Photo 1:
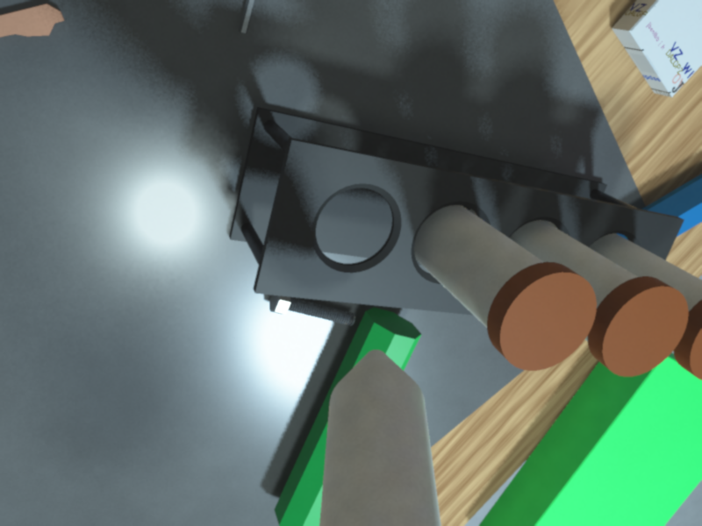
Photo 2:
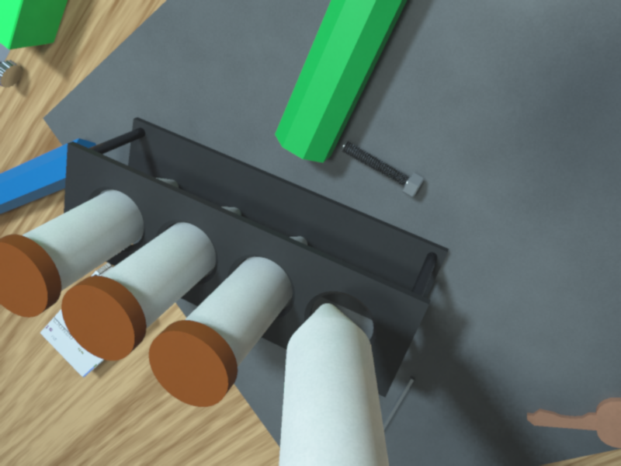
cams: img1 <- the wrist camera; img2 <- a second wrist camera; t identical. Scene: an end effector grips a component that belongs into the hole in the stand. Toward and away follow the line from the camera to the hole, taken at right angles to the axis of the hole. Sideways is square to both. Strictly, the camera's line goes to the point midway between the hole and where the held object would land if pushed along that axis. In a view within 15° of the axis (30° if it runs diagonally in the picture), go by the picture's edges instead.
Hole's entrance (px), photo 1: (357, 229)
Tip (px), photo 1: (376, 358)
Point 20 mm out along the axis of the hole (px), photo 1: (379, 252)
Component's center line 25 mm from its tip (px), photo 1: (377, 410)
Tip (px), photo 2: (327, 311)
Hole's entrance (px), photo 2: (339, 324)
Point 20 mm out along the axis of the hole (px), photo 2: (323, 352)
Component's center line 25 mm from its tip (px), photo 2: (329, 356)
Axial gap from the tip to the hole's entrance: 34 mm
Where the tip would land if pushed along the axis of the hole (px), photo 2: (356, 267)
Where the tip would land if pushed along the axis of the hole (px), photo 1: (340, 307)
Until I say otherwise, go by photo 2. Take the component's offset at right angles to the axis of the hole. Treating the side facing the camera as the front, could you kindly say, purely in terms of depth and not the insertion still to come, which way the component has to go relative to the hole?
Toward the back
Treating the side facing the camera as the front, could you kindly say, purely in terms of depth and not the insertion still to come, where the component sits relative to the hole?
In front of it
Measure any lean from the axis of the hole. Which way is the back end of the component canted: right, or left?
It's canted right.
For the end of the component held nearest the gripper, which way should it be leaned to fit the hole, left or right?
left
